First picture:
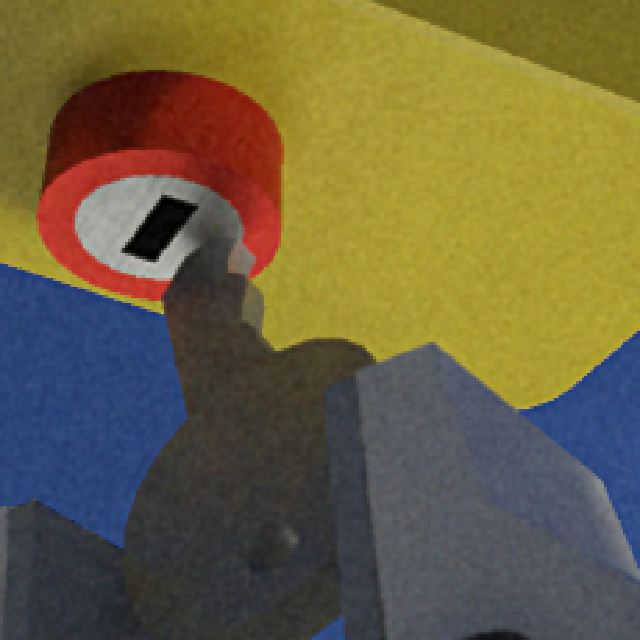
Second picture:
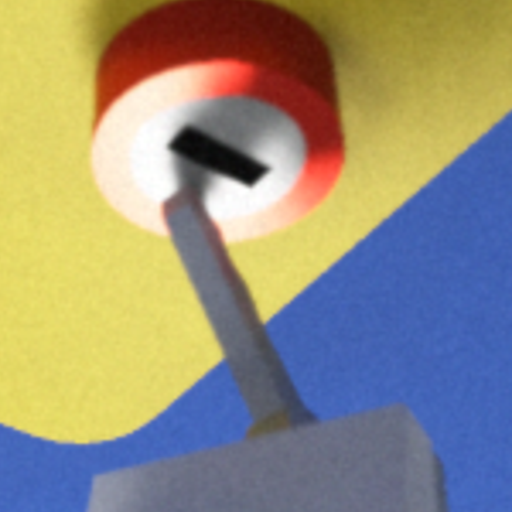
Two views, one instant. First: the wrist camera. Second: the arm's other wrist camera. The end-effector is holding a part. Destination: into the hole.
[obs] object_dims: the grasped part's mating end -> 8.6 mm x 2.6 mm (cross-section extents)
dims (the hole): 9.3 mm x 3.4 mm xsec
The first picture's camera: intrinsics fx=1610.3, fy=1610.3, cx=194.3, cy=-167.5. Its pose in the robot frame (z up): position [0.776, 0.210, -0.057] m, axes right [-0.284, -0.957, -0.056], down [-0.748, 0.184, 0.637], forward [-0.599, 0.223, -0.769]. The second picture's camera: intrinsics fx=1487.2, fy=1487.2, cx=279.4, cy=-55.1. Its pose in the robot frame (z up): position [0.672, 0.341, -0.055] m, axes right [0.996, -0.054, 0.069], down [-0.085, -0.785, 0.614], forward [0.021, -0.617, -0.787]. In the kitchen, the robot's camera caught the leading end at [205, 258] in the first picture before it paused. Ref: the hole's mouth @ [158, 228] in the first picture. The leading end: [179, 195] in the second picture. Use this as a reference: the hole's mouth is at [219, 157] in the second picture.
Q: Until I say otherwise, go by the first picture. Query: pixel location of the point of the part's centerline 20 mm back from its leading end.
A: [242, 393]

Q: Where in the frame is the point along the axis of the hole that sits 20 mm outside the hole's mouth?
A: [139, 443]

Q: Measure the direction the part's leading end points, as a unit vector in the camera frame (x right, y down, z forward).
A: [-0.13, -0.25, 0.96]

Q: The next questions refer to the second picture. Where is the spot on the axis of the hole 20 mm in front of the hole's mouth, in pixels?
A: [229, 355]

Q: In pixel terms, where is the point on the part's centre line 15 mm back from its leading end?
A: [252, 352]

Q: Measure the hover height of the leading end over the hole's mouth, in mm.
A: 1.0

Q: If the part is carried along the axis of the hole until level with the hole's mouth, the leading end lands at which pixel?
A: [178, 186]

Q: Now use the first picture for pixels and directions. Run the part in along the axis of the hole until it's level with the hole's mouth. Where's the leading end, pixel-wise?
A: [205, 249]

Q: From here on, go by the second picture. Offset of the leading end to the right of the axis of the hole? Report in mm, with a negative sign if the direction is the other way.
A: -3.5

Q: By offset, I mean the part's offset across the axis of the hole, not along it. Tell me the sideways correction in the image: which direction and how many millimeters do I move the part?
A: Right, 3.5 mm

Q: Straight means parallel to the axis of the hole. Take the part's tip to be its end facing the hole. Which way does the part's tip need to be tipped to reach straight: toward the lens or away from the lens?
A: Away from the lens, by 17°.

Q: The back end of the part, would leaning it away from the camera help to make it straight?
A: No

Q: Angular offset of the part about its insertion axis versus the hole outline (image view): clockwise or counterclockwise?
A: clockwise

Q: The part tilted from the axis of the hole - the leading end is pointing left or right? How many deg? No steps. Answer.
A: 21° left

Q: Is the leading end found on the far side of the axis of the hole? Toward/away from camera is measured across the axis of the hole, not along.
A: yes

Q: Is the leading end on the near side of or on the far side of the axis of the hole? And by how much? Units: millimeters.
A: 3.3 mm to the far side

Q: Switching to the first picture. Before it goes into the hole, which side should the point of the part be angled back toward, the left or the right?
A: It should be angled back toward the right.

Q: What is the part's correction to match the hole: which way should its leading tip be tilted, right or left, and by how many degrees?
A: Right, 9 degrees
